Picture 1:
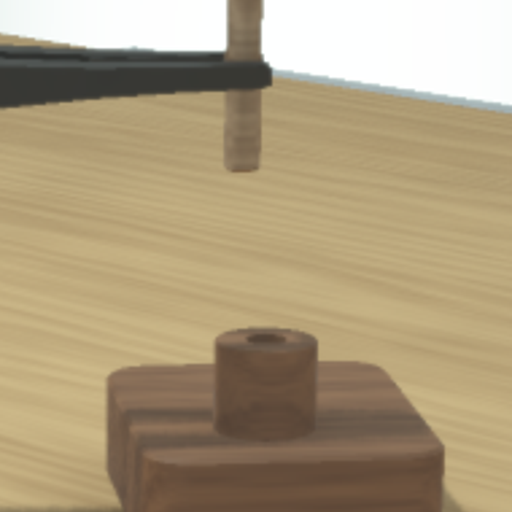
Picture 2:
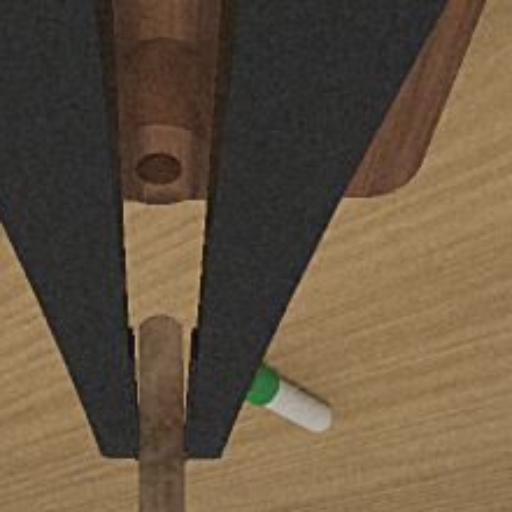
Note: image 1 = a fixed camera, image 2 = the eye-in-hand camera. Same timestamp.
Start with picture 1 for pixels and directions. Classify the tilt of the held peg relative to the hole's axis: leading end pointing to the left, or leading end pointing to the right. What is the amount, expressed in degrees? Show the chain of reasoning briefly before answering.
Leading end at (241, 169)
30 mm back along its center line: (244, 15)
If it were straight, that would be at (245, 15)
The difference has a component of 0.5 px to the left
At about 5.21 px/mm, that's 0.5 / 5.21 = 0.1 mm
Its back end leans asin(0.1 / 30) = 0° that way
Answer: 0°
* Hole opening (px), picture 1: (266, 339)
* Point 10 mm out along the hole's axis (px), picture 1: (267, 289)
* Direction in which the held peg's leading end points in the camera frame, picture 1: [0.01, 0.95, 0.30]
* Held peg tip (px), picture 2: (160, 324)
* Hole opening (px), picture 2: (158, 169)
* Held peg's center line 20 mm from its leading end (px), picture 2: (161, 440)
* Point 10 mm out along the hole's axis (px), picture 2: (158, 218)
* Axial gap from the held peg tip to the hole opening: 33.9 mm
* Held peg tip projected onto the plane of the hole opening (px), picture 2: (163, 147)
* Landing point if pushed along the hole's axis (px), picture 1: (238, 338)
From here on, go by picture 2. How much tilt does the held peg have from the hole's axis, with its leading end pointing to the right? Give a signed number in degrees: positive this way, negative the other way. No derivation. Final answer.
-1
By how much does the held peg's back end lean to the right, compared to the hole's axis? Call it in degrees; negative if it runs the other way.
1
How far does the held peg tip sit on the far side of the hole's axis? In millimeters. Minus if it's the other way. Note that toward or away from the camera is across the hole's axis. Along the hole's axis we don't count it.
-5.5
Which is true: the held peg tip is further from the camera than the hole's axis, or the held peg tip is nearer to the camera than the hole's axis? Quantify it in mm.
Nearer, 5.5 mm
